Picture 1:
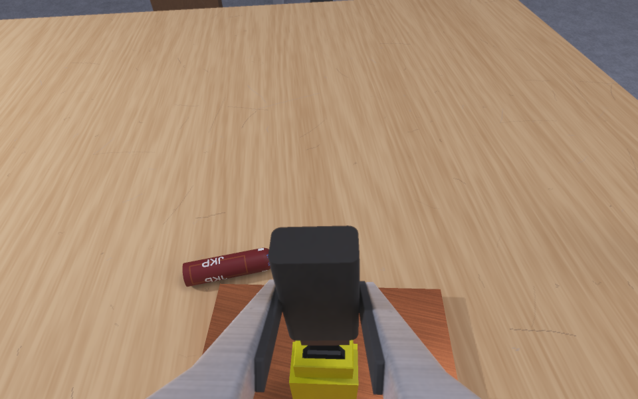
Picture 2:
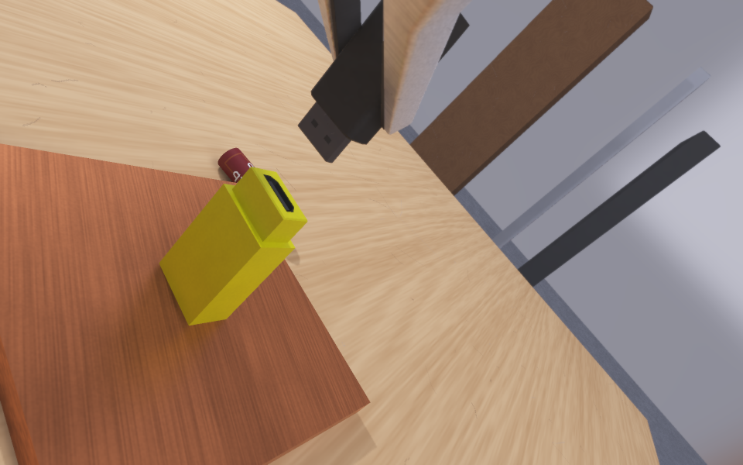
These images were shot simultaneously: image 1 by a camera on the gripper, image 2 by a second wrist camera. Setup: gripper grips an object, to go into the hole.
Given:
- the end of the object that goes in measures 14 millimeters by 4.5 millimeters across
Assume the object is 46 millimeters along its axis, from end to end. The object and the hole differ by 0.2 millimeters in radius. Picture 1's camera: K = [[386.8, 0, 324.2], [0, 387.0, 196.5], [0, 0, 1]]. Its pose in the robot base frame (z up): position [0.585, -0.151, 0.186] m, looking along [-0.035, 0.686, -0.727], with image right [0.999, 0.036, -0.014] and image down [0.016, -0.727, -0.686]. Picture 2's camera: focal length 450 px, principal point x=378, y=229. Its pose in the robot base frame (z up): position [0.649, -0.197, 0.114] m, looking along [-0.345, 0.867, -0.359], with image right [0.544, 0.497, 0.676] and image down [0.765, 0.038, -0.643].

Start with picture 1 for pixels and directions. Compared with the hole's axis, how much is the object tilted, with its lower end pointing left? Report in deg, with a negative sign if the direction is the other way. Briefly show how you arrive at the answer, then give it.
Lower end at x=325, y=338
30 mm back along its center line: x=319, y=285
If it were straight, that would be at x=324, y=284
The difference has a component of 5.0 px left
At about 4.2 px/mm, that's 5.0 / 4.2 = 1.2 mm
Its tail end leans asin(1.2 / 30) = 2° that way, so its lower end points right
Answer: -2
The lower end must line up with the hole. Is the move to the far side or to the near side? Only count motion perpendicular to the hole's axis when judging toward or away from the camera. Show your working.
Picture 1: lower end at x=325, y=338, hole at x=323, y=351
Picture 2: lower end at x=316, y=145, hole at x=280, y=193
Let g be the gap along the axis, d the offset away from picture 1's camera, and s the offset to the right in picture 1
s ≈ 0.7 mm
In picture 1 it looks 3.6 mm out along the axis: 0.37 g + 0.93 d - 0.01 s = 3.6
In picture 2 it looks 15.8 mm out along the axis: 0.9 g + 0.38 d - 0.23 s = 15.8
Solving: g = 19.3 mm, d = -3.8 mm
Answer: Far side
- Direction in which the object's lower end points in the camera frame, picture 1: [0.05, 0.69, 0.73]
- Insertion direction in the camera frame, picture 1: [0.01, 0.69, 0.73]
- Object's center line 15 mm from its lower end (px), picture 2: x=352, y=101
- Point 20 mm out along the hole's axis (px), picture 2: x=324, y=143
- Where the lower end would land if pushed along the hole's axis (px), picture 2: x=272, y=194
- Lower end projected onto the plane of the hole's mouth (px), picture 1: x=326, y=362
